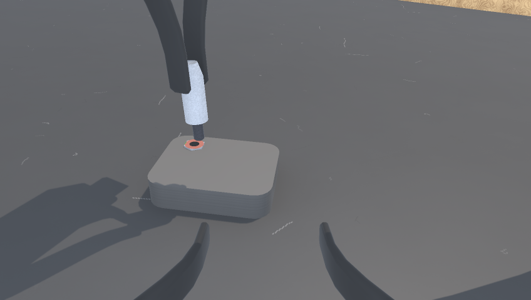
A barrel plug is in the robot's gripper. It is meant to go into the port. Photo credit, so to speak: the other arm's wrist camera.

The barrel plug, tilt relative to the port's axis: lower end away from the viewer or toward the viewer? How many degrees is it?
2° toward
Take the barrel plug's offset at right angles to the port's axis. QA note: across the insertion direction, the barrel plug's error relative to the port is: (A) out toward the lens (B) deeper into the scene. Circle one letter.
A
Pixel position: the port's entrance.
[194, 143]
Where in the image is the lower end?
[199, 139]
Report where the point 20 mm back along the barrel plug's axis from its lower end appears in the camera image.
[194, 103]
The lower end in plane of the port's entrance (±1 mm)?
no
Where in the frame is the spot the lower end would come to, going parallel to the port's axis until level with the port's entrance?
[201, 179]
